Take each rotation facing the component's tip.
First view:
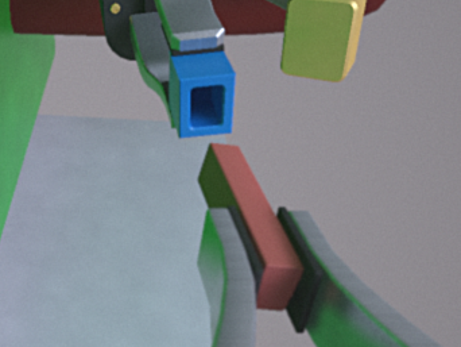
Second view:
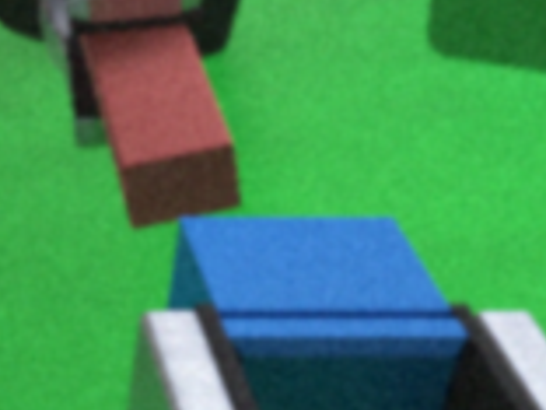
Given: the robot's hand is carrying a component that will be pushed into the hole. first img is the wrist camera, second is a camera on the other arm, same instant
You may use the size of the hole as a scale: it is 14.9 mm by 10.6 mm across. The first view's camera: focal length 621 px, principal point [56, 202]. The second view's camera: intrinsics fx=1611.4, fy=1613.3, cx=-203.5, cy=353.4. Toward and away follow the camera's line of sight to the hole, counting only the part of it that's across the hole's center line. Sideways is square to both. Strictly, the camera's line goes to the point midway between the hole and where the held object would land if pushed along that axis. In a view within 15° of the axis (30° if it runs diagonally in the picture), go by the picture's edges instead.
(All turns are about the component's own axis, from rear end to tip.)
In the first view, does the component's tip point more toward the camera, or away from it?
Away
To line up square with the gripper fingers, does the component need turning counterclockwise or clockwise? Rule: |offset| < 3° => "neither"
Clockwise
